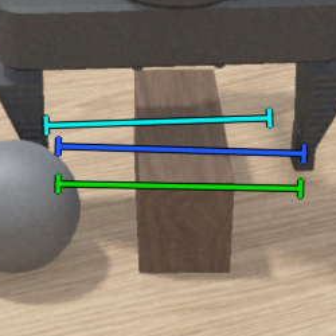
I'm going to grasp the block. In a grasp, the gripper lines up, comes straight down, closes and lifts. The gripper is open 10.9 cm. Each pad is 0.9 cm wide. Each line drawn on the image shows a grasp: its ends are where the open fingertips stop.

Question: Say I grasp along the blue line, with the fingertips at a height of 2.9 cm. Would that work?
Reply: Yes.
